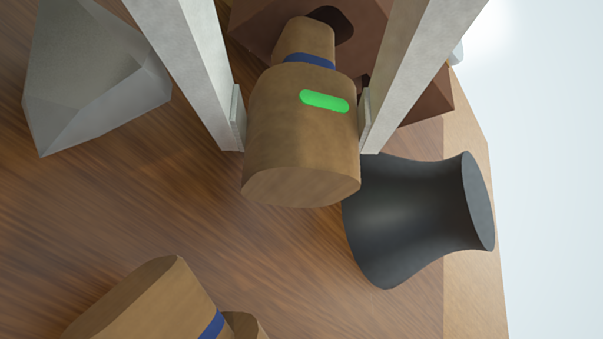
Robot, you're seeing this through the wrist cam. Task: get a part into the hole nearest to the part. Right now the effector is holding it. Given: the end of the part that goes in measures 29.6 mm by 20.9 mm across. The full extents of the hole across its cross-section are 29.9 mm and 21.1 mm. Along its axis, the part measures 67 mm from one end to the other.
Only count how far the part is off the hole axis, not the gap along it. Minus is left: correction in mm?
6 mm
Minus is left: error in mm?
-6 mm
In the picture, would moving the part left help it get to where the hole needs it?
No
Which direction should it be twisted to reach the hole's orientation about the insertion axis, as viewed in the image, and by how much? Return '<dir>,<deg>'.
clockwise,28
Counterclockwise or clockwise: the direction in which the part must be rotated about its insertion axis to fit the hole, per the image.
clockwise
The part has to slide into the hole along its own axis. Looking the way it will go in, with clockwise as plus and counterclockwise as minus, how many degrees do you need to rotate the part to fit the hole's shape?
+28°
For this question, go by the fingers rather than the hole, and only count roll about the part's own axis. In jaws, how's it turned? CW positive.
+22°
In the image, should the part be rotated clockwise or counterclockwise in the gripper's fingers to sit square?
counterclockwise
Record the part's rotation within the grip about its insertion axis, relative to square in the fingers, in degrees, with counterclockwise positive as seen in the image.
-22°
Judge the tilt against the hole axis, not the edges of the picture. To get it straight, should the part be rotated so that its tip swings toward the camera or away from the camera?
Away from the camera
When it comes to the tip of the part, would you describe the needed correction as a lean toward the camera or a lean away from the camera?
Away
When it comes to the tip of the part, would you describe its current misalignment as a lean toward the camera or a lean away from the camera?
Toward
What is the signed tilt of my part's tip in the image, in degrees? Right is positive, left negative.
-2°
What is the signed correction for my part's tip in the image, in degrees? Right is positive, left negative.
2°
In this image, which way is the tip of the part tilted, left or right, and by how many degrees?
Left, 2 degrees
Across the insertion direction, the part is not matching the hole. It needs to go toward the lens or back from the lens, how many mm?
Toward the lens, 4 mm.
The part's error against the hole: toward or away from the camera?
Away
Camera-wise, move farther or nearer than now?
Nearer
